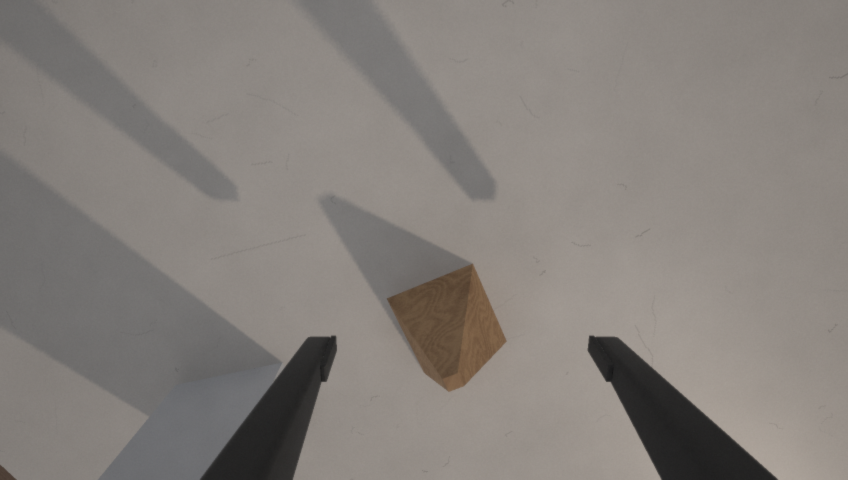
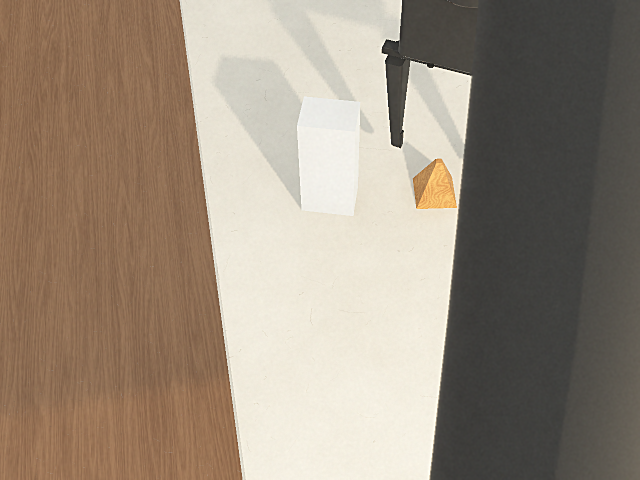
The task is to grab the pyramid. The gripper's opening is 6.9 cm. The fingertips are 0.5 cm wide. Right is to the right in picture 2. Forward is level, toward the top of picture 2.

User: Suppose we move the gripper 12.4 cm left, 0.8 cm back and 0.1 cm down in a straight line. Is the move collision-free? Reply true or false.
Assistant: false
